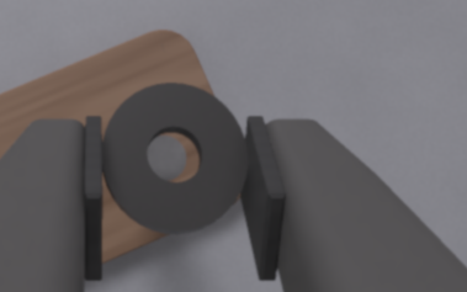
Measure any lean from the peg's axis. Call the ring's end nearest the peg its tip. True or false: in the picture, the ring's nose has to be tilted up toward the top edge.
True

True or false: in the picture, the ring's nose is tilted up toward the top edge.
False

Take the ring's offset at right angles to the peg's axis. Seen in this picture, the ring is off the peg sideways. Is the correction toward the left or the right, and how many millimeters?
Toward the left, 0.9 mm

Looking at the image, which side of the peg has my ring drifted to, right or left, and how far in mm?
Right, 0.9 mm

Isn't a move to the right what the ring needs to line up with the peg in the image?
No
